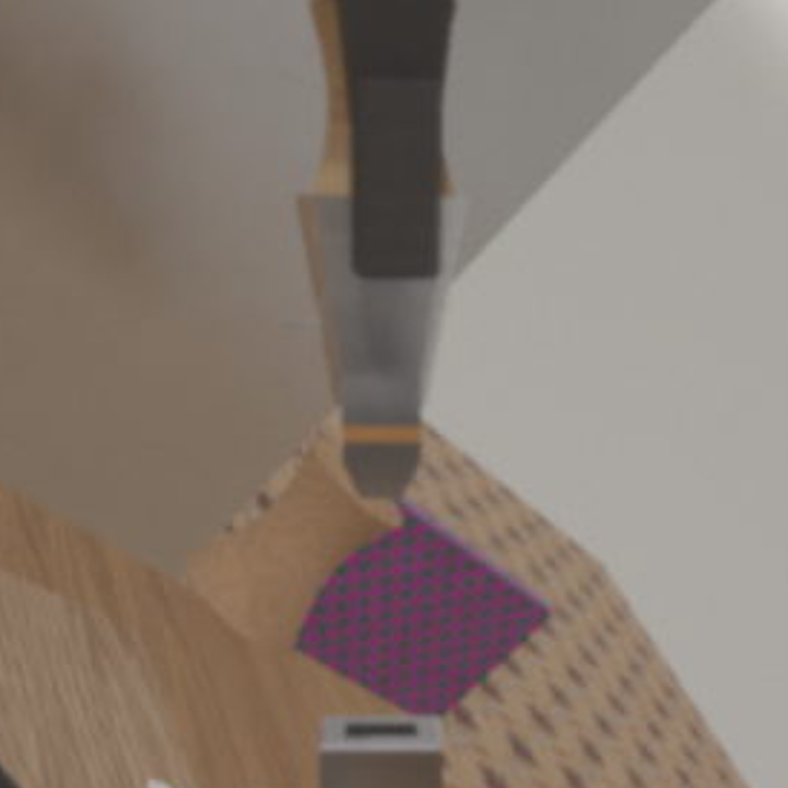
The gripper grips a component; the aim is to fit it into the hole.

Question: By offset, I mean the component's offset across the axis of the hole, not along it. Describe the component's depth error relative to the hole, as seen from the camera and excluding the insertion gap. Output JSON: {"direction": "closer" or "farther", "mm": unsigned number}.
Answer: {"direction": "closer", "mm": 1.4}
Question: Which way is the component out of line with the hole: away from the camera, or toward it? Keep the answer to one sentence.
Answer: It is out of line toward the camera.
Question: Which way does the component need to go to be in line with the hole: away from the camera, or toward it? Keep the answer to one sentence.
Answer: It needs to go away from the camera.
